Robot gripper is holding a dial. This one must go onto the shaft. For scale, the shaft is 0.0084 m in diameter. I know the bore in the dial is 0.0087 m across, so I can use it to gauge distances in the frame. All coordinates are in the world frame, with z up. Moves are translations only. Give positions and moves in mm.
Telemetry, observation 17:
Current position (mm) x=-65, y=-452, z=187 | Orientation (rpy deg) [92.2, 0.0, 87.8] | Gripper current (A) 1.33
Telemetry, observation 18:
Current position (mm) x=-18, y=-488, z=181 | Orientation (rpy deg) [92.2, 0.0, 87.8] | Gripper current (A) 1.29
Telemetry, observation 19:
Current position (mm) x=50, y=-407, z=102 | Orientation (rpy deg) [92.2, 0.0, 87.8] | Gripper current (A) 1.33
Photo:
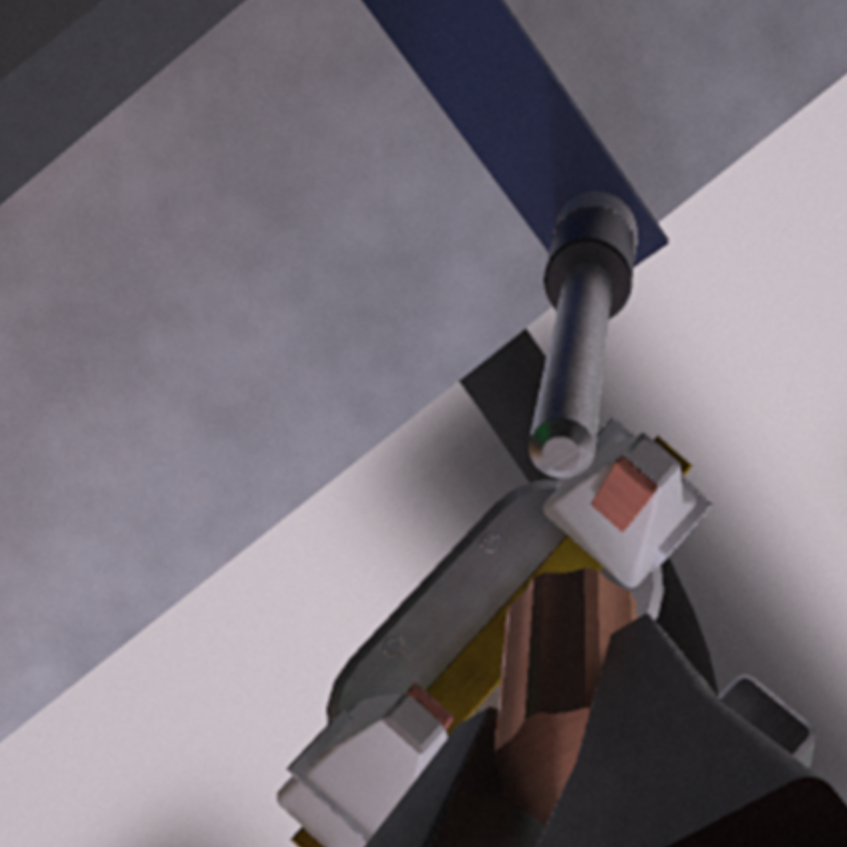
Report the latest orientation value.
[92.2, 0.0, 87.8]
